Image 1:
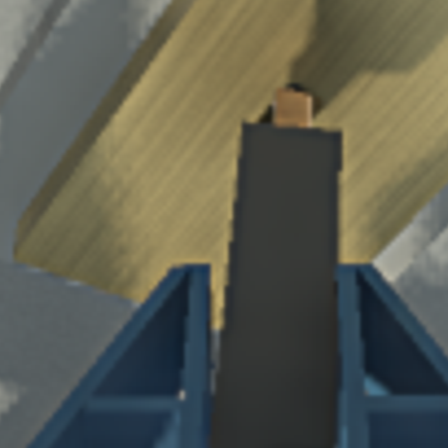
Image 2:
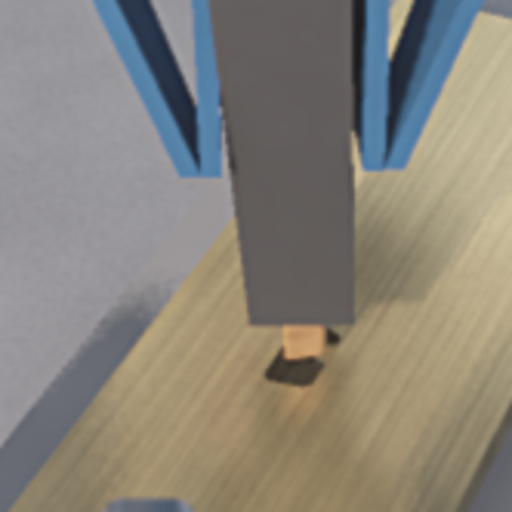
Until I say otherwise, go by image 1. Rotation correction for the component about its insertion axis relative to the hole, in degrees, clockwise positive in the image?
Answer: +25
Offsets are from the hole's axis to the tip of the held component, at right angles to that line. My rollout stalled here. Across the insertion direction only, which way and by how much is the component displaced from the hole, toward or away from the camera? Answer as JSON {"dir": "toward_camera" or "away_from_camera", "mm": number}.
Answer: {"dir": "toward_camera", "mm": 1.7}
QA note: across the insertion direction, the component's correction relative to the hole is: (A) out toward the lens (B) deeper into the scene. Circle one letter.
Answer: B
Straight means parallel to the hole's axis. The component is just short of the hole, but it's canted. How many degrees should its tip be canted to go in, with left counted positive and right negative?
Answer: +2°
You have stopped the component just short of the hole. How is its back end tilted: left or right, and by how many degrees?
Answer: Left, 2°
